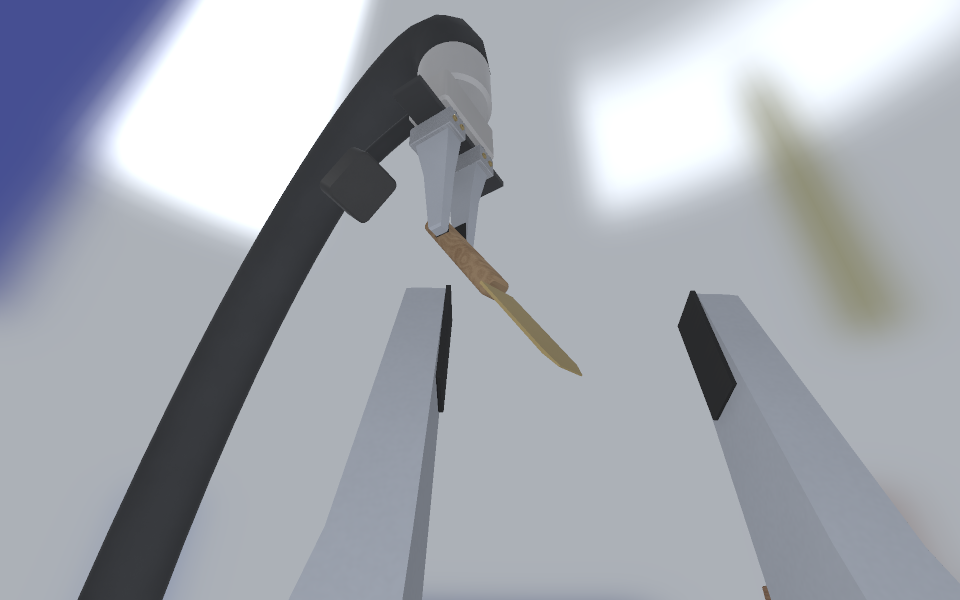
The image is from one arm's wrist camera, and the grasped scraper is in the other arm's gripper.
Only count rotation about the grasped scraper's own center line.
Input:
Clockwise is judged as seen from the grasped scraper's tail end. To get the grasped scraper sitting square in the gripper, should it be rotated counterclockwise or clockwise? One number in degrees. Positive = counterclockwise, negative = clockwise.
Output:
12.4
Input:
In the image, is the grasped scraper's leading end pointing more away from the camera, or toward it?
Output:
Toward
